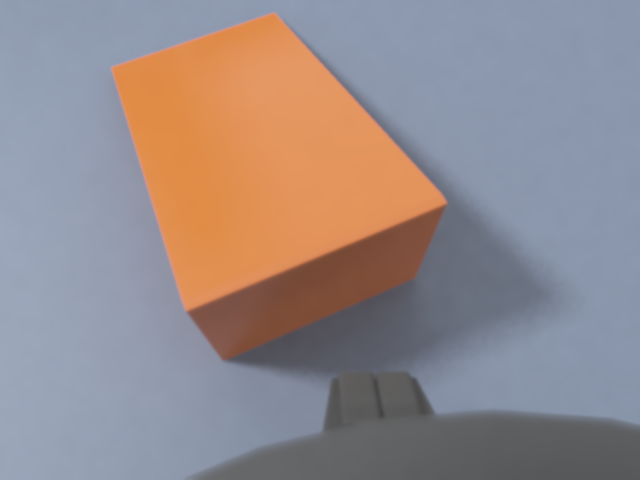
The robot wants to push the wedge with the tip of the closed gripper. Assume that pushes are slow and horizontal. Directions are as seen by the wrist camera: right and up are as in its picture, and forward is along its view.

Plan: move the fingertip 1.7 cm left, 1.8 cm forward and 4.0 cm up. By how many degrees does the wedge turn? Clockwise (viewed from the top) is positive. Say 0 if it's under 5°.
0

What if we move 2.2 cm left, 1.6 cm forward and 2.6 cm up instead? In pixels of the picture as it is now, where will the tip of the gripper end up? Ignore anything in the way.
(265, 261)

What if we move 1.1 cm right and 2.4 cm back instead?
(462, 441)

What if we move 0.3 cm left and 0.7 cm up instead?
(359, 362)

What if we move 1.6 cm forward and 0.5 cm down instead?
(367, 403)
